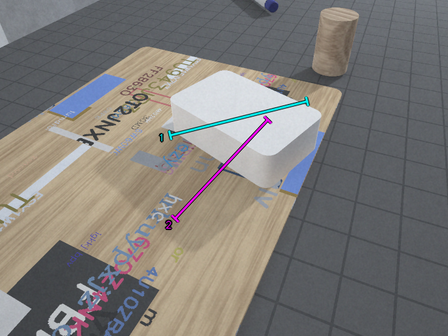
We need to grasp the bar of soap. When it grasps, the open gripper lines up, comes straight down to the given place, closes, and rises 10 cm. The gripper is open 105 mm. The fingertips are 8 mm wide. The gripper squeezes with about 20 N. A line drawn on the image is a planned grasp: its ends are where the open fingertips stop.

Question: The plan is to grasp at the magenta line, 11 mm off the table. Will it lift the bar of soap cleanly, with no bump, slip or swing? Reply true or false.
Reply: false
